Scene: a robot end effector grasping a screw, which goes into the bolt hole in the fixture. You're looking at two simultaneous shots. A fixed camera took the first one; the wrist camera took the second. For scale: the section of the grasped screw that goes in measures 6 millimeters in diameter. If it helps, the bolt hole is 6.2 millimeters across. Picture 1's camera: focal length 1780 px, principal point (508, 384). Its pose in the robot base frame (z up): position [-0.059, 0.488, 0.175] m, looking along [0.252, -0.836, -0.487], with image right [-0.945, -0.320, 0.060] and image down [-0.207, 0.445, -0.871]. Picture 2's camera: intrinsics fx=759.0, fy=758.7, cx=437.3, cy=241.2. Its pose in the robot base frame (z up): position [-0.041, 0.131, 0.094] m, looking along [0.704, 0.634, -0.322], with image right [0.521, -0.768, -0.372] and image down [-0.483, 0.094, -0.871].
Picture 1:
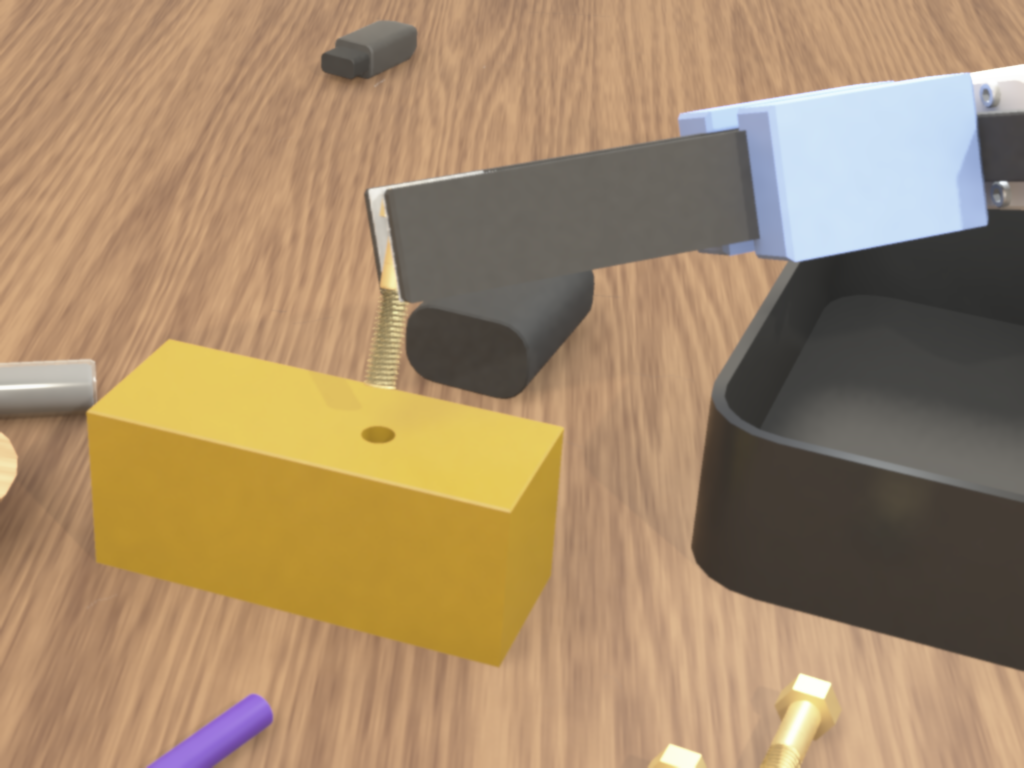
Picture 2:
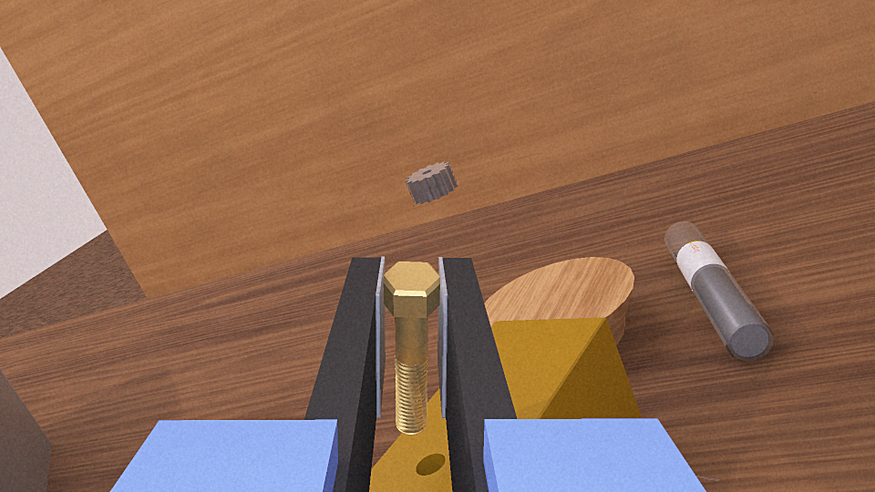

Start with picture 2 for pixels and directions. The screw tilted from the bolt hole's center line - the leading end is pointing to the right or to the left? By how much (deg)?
18° left
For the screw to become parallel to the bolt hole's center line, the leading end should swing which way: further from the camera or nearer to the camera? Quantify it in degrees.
20° nearer
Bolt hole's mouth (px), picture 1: (378, 434)
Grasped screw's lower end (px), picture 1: (379, 387)
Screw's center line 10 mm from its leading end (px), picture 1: (388, 331)
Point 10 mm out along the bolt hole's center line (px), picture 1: (379, 386)
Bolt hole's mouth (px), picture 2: (430, 464)
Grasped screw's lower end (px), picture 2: (411, 424)
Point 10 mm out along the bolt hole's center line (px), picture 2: (410, 423)
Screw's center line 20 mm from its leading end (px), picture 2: (411, 344)
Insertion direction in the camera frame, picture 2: [0.37, 0.87, 0.32]
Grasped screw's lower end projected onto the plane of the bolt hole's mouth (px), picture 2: (430, 464)
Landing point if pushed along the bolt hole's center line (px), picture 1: (378, 434)
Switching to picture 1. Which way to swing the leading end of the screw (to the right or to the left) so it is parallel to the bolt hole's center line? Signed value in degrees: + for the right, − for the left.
8
